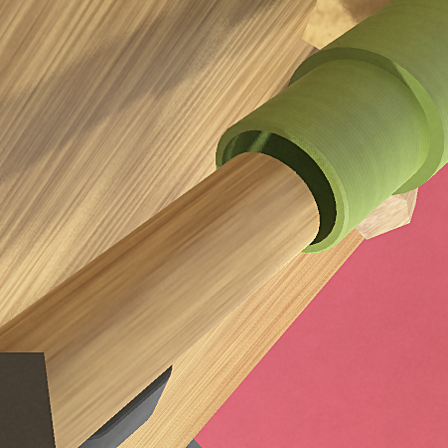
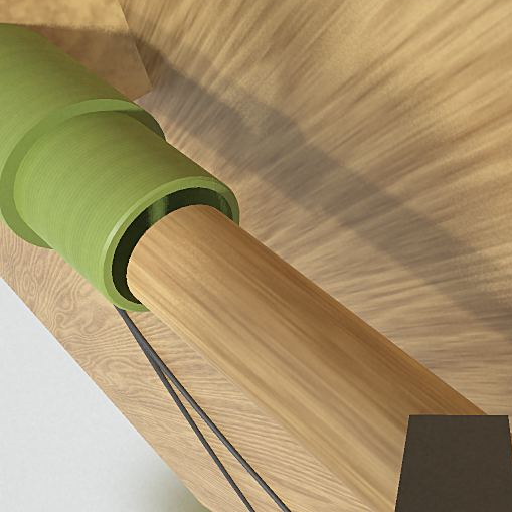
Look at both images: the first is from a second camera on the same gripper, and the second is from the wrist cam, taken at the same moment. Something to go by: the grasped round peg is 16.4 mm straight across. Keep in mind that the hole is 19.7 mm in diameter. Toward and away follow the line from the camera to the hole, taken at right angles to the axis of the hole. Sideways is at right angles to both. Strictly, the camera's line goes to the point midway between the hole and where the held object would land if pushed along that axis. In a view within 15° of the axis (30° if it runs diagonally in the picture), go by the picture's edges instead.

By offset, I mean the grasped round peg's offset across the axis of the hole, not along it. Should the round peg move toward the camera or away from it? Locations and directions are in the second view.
away
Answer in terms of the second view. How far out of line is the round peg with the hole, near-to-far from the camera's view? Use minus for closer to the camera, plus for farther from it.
-0.7 mm
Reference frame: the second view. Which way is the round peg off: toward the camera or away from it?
Toward the camera, 0.7 mm.
